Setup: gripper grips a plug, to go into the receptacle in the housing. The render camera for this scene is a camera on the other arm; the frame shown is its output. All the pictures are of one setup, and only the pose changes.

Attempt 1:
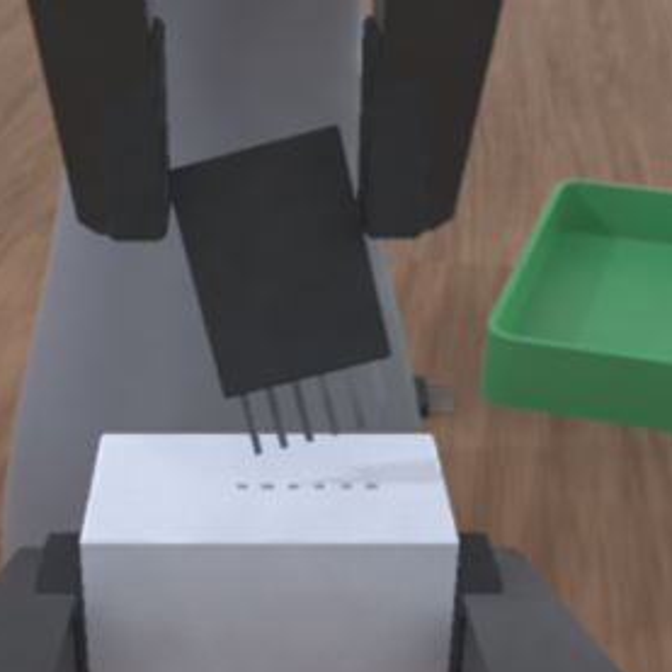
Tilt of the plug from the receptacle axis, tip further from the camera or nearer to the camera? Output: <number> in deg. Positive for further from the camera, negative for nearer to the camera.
-14
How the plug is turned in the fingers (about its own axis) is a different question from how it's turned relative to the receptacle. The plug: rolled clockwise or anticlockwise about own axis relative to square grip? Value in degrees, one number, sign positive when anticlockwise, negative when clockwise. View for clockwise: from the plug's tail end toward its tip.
-2
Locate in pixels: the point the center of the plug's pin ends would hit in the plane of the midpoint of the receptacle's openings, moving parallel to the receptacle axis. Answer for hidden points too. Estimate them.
[321, 481]
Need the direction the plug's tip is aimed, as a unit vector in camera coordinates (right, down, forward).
[0.25, 0.93, 0.28]

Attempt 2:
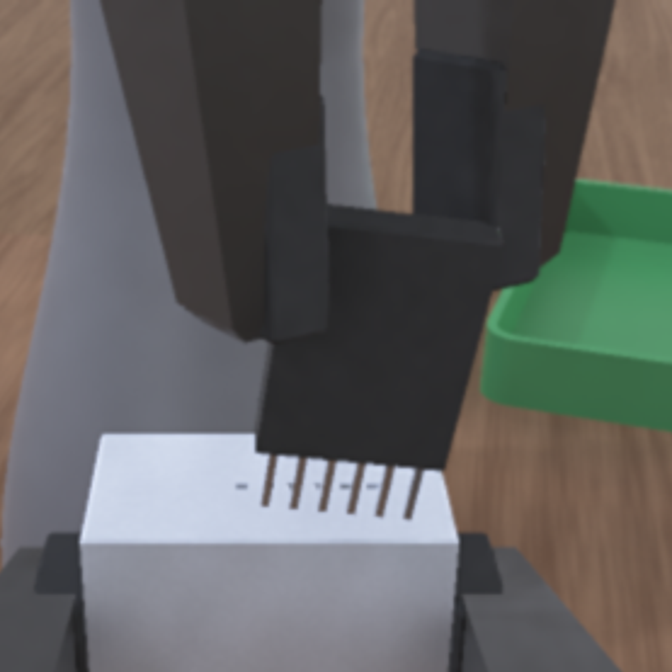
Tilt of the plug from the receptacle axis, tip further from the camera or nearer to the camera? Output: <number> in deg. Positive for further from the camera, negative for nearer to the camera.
8
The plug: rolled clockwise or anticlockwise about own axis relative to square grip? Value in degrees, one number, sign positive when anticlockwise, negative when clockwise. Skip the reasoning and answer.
-29
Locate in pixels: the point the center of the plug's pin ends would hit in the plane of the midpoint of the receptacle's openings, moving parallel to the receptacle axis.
[334, 555]
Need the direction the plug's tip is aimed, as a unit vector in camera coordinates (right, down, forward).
[-0.13, 0.76, 0.64]

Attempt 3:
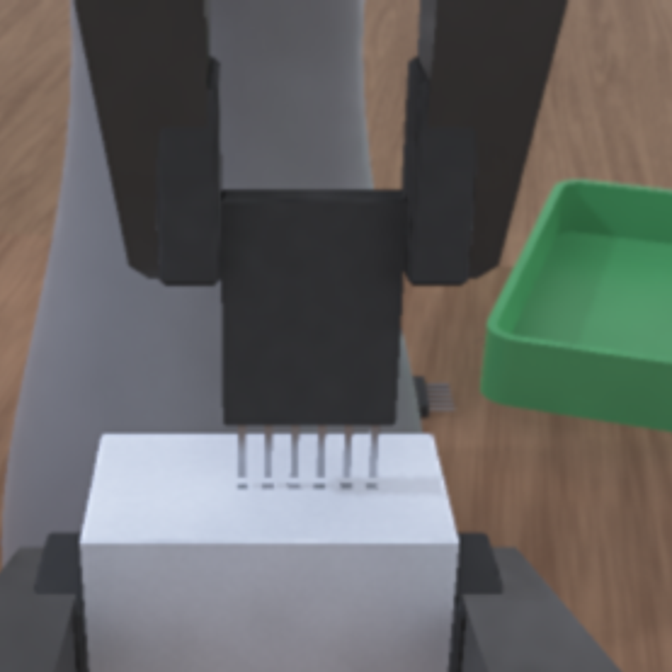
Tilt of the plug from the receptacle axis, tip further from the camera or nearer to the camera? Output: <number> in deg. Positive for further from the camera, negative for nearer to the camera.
0
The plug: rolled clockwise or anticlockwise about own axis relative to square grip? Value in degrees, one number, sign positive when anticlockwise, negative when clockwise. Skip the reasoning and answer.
0
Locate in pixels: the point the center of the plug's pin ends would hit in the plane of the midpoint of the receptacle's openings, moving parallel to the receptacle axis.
[307, 485]
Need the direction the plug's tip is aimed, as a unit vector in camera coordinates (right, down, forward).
[0.00, 0.85, 0.53]

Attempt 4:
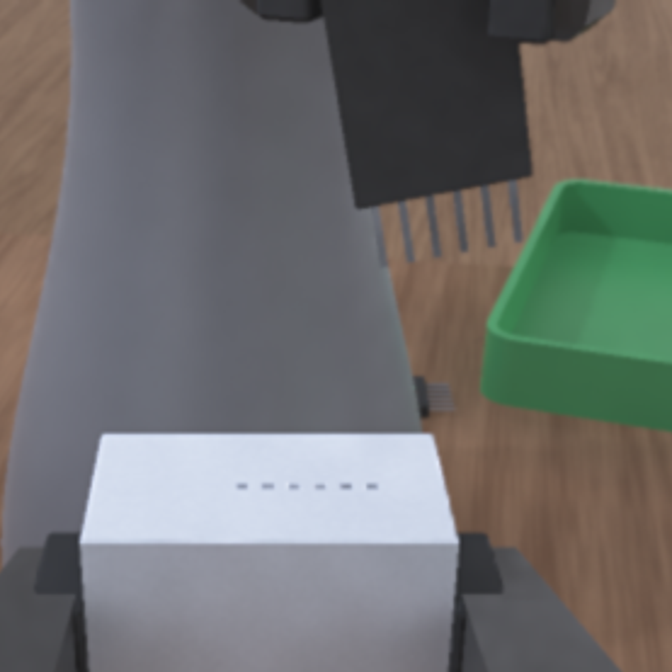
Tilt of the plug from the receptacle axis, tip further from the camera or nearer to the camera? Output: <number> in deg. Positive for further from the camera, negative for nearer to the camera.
0
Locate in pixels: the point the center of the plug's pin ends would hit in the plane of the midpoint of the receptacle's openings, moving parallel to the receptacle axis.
[436, 453]
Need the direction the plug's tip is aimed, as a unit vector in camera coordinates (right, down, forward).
[0.20, 0.84, 0.50]

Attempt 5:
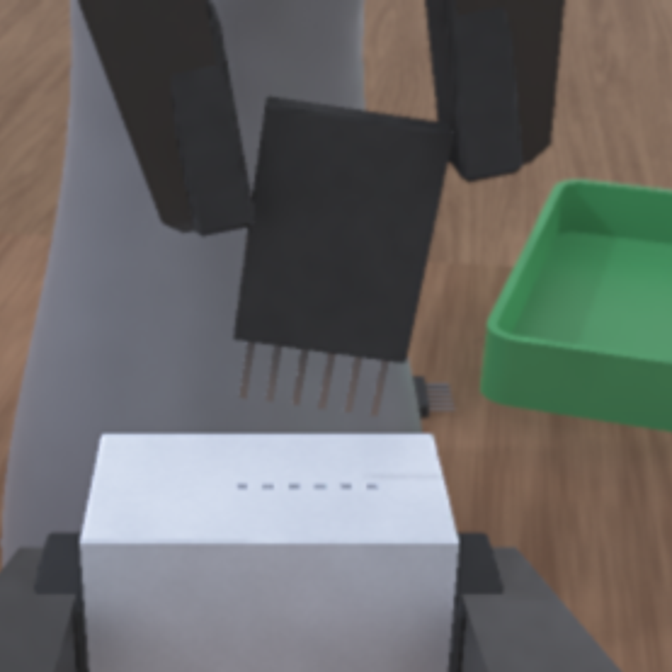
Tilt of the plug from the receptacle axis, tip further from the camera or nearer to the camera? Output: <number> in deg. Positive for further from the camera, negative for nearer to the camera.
0
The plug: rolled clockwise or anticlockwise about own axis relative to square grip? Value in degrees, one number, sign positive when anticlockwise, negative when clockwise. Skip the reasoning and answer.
-6
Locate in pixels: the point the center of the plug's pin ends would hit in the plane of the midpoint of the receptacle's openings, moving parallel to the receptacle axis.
[307, 476]
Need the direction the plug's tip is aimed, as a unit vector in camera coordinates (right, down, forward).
[-0.14, 0.84, 0.53]

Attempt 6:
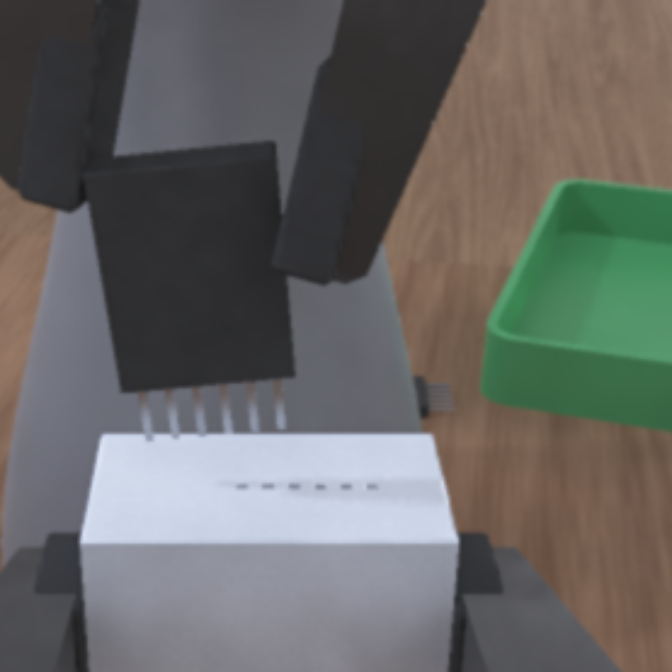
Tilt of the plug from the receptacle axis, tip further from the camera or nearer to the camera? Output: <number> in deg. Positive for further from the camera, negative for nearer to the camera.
8
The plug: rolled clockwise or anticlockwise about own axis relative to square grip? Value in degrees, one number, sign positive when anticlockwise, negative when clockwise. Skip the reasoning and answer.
15
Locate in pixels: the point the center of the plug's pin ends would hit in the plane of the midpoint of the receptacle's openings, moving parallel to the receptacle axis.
[216, 483]
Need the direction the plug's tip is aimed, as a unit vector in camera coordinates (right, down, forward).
[0.09, 0.77, 0.63]

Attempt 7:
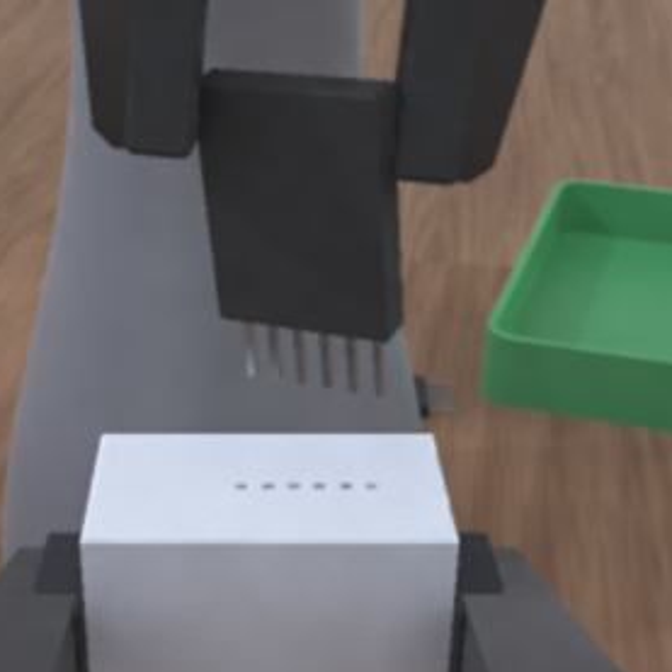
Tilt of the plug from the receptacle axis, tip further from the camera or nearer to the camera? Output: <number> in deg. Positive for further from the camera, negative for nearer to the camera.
7
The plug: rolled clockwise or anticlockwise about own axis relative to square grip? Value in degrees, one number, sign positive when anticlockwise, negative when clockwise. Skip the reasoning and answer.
-24
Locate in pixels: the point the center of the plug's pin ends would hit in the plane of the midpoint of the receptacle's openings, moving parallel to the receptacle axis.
[312, 504]
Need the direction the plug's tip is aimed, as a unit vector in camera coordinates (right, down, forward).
[0.10, 0.77, 0.63]

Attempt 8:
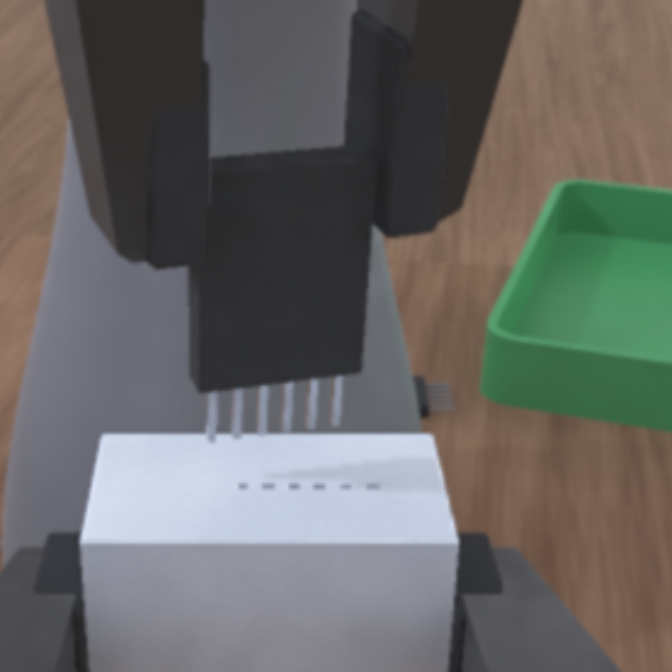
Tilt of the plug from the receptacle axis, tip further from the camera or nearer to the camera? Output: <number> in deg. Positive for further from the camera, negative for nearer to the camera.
5
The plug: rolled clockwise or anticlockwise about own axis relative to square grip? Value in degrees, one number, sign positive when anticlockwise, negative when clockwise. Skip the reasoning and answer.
-4
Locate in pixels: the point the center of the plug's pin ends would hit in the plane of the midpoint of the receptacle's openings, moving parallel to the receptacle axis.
[273, 467]
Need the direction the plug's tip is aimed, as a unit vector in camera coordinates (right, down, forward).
[-0.02, 0.80, 0.61]
